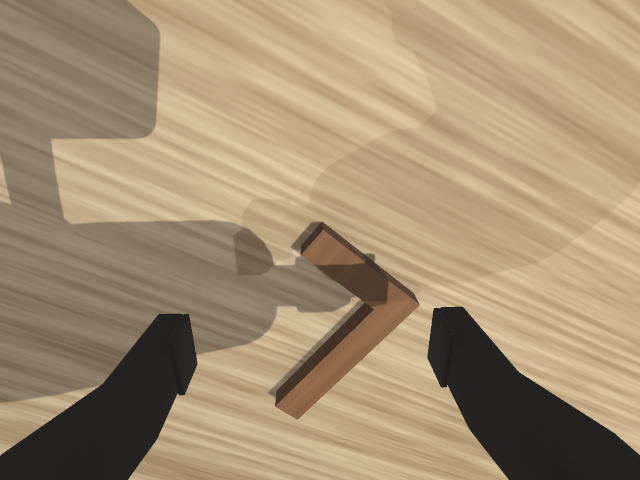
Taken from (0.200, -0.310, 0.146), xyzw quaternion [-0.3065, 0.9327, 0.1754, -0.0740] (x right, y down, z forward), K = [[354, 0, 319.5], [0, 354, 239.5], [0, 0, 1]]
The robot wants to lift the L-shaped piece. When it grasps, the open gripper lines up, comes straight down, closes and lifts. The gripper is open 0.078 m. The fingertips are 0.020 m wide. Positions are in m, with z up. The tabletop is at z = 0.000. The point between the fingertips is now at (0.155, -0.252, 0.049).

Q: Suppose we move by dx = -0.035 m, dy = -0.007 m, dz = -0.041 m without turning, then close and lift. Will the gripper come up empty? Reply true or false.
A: false

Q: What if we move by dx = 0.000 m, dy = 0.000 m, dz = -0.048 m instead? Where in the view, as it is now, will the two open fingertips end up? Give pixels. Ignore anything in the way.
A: (225, 272) and (396, 268)
